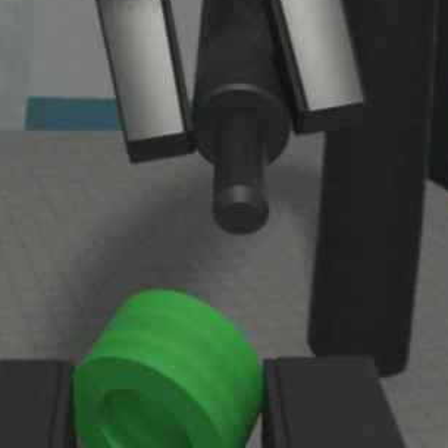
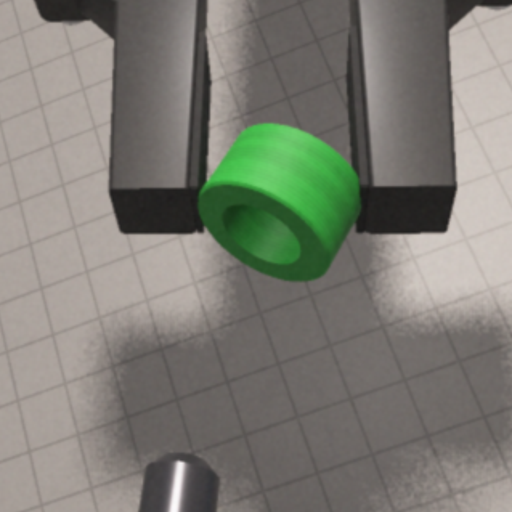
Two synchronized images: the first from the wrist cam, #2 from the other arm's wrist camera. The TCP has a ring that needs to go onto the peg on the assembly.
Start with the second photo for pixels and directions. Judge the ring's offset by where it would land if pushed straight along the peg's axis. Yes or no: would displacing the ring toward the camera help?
No

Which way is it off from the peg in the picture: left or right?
Right

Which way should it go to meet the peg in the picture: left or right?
Left

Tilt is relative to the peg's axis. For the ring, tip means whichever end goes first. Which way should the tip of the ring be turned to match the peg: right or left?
Right

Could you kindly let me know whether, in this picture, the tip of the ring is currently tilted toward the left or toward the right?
The tip is tilted toward the left.

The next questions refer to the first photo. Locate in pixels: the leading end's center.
(188, 360)

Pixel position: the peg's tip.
(240, 217)

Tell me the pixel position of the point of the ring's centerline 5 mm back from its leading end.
(165, 400)

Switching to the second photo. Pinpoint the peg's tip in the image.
(184, 460)

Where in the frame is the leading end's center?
(260, 234)

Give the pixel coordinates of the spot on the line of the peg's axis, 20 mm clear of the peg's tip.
(209, 275)

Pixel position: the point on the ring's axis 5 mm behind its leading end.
(281, 201)

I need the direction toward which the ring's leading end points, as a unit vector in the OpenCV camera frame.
[-0.52, 0.69, -0.50]

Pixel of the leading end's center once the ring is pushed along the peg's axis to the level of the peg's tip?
(237, 461)

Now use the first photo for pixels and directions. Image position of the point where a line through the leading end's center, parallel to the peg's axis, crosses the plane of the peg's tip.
(198, 205)

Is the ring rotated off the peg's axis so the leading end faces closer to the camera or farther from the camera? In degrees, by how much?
Closer, 3 degrees

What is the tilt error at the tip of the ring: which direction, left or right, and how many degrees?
Right, 22°

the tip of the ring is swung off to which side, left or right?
right
